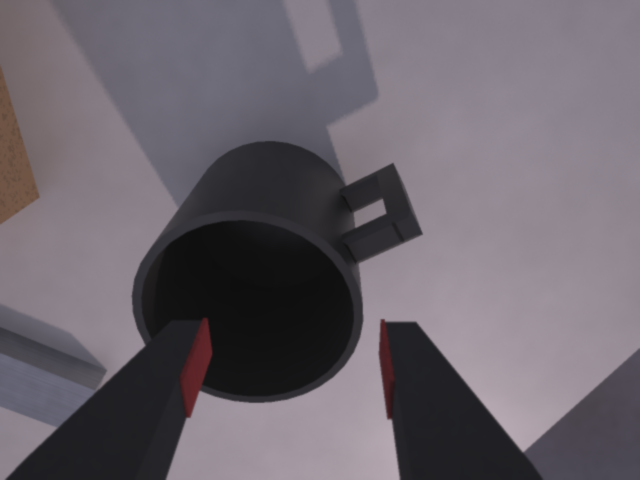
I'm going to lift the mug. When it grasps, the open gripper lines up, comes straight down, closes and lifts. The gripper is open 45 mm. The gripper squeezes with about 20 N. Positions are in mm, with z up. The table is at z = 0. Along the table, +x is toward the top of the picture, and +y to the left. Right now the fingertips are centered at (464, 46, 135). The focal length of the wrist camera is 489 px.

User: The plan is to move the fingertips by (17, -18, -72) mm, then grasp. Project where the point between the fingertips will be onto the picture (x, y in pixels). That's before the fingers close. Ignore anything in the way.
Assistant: (353, 184)

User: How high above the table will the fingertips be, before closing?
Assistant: 63 mm

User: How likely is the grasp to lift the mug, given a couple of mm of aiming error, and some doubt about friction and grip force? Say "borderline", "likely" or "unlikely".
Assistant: unlikely

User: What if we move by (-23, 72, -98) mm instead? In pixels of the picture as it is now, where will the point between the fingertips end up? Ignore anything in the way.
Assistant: (156, 242)

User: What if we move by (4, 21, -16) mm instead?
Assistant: (224, 290)

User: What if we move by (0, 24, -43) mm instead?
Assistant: (234, 257)

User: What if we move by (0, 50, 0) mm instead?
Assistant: (105, 333)

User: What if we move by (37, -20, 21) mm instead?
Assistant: (388, 249)

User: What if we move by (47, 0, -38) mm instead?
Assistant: (299, 124)

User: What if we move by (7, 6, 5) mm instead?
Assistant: (268, 324)

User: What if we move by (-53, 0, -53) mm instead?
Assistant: (306, 360)
